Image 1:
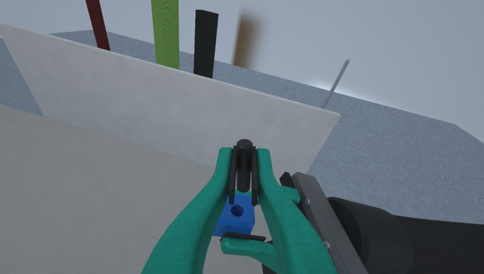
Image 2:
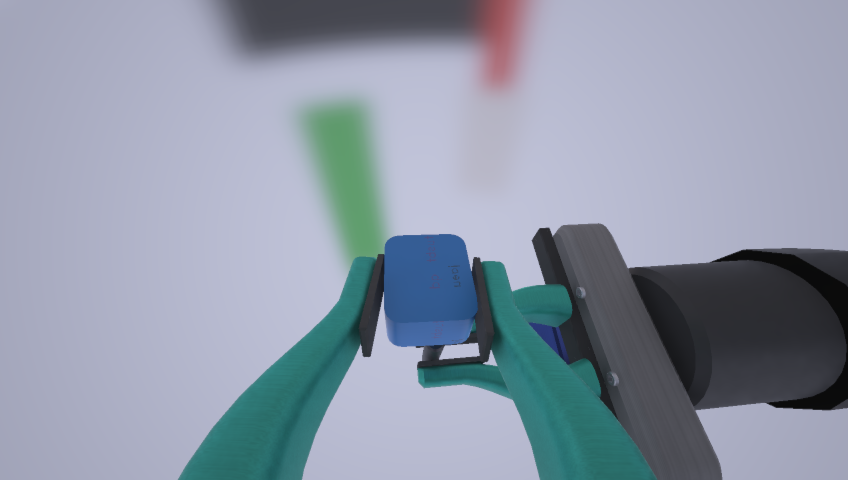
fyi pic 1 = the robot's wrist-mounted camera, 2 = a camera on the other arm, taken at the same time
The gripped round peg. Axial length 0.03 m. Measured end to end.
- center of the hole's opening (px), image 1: [237, 210]
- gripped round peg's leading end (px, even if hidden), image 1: [243, 188]
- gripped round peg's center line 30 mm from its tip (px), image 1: [244, 143]
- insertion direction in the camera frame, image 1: [-0.19, 0.81, 0.55]
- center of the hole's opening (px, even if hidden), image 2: [435, 311]
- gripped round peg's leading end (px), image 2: [435, 340]
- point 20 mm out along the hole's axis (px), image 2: [432, 340]
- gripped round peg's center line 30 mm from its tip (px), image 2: [430, 358]
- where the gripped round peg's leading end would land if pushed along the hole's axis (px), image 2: [440, 309]
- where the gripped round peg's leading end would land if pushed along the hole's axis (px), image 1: [236, 212]
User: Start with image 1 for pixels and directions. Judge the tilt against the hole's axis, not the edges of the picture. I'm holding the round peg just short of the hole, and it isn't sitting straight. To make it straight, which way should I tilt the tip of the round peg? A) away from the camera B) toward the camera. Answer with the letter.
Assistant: B
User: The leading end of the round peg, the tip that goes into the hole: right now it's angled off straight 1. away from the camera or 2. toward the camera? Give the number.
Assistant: 1
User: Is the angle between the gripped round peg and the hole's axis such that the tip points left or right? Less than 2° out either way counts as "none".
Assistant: right
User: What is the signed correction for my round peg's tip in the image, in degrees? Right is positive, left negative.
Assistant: -10°
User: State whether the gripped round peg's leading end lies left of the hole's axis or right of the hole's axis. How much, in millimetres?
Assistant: left, 0.3 mm
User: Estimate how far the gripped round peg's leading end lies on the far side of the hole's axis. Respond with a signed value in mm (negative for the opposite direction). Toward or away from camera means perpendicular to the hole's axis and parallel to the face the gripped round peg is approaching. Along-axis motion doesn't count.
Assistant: -1.6
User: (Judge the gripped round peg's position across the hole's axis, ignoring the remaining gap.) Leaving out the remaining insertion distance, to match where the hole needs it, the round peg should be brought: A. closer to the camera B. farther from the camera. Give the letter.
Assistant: B
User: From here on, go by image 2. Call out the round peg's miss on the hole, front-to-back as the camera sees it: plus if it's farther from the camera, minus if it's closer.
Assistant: +1.0 mm
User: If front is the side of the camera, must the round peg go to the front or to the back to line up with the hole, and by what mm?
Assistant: To the front, 1.0 mm.
